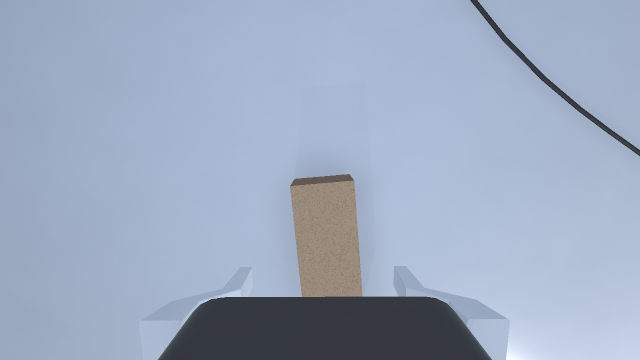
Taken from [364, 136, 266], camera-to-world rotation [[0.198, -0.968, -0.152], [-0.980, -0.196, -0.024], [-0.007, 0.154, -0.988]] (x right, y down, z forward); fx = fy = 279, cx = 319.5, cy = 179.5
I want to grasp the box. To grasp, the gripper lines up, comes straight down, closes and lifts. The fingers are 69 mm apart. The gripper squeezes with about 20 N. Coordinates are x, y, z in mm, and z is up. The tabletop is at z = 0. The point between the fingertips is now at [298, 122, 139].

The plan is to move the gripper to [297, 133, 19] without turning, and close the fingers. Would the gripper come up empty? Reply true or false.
true

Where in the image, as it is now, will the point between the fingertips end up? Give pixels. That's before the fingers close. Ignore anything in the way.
[310, 209]
